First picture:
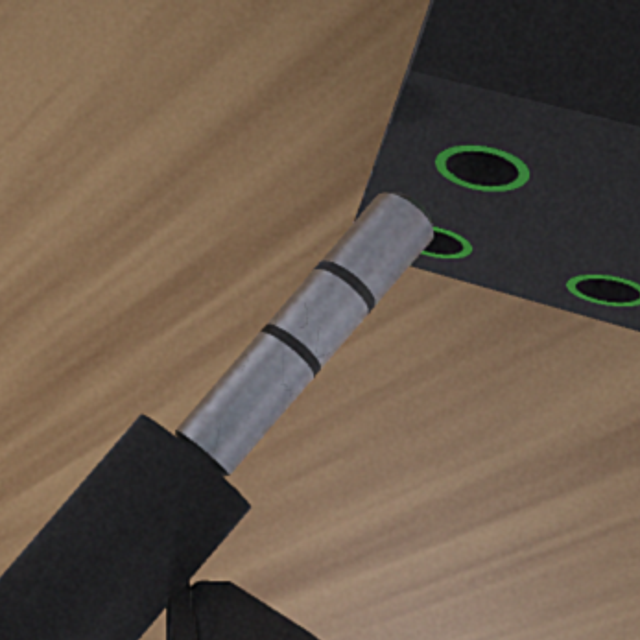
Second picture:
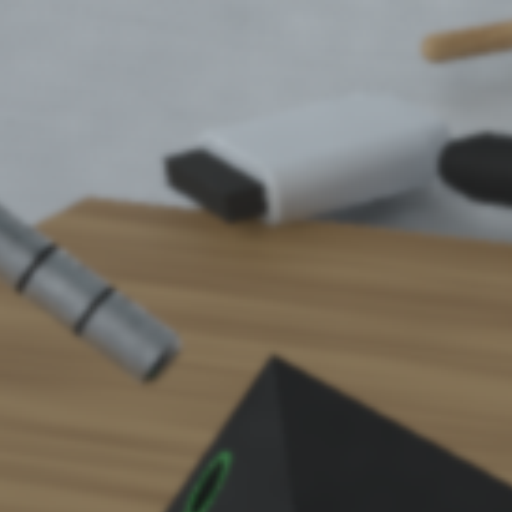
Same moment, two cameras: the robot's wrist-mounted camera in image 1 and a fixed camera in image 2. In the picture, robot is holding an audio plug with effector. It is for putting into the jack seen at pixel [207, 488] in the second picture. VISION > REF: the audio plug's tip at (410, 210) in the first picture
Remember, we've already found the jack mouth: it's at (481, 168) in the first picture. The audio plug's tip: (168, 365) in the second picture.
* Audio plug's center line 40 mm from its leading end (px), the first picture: (122, 545)
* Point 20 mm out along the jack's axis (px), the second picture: (39, 399)
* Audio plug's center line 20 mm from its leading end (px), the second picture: (15, 252)
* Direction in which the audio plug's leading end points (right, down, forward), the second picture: [0.80, 0.60, 0.02]
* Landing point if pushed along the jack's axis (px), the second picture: (246, 408)
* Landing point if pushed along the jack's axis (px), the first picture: (443, 114)

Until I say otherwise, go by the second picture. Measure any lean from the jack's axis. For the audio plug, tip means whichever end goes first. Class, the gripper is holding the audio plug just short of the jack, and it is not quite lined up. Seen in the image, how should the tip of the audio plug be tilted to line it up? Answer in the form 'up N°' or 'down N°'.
up 8°

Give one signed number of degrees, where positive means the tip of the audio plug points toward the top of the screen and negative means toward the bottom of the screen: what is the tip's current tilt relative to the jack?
-8

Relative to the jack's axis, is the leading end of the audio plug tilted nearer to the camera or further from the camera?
Nearer

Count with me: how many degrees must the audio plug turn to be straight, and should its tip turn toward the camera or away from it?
20 degrees, away from the camera.

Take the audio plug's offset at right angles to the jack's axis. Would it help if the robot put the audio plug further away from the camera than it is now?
No

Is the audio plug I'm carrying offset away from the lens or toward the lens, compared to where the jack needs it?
It's offset away from the lens.
